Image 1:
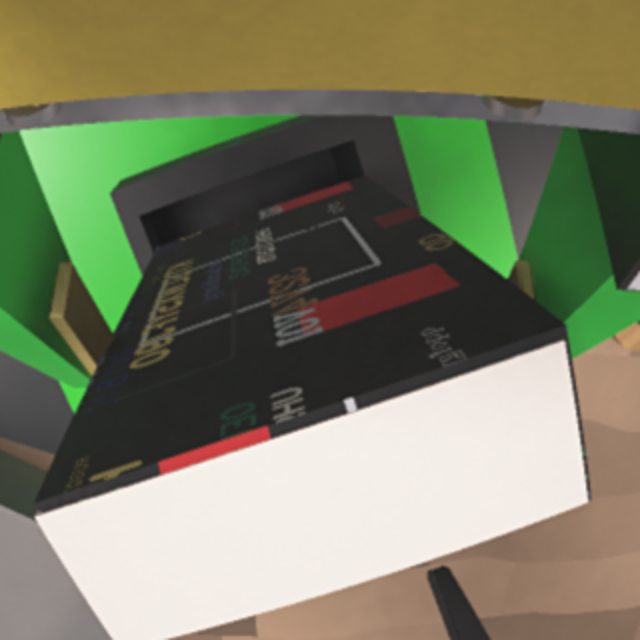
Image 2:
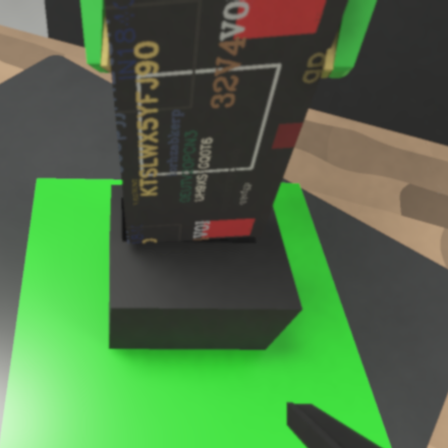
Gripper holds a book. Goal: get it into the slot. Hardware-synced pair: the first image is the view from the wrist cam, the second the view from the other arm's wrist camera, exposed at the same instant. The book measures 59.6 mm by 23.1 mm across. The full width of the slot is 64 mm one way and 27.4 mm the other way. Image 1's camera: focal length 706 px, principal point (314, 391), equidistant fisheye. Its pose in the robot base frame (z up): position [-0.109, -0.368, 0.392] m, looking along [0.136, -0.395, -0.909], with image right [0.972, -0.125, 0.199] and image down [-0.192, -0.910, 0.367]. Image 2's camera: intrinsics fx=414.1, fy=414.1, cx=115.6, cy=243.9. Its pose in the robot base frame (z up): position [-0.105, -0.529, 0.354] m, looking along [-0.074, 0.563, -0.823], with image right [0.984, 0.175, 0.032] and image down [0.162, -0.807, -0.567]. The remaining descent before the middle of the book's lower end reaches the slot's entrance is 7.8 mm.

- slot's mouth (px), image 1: (262, 220)
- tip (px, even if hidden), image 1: (274, 248)
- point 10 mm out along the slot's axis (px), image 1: (267, 225)
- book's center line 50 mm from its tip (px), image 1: (284, 300)
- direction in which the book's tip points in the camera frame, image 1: [-0.10, -0.41, 0.91]
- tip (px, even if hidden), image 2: (190, 221)
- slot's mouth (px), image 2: (186, 219)
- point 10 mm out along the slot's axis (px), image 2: (190, 206)
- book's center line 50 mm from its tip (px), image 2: (200, 138)
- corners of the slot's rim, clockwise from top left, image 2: (121, 197), (245, 199), (256, 243), (121, 241)
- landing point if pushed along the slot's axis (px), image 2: (187, 231)
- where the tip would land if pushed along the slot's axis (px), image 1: (270, 243)
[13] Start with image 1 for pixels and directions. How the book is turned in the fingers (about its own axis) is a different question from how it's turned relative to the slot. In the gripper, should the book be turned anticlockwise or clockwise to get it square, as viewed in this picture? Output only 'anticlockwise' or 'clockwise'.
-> clockwise
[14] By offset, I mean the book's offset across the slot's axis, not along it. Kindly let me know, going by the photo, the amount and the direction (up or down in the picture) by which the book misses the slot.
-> Down, 6.7 mm
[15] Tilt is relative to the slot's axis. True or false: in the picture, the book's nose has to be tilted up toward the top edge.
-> False
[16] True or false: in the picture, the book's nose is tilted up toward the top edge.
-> True
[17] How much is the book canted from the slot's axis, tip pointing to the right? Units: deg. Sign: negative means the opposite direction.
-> 6
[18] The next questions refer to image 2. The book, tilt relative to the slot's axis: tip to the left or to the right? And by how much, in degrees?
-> right, 6 deg
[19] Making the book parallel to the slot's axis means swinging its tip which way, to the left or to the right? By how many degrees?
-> left, 6 deg
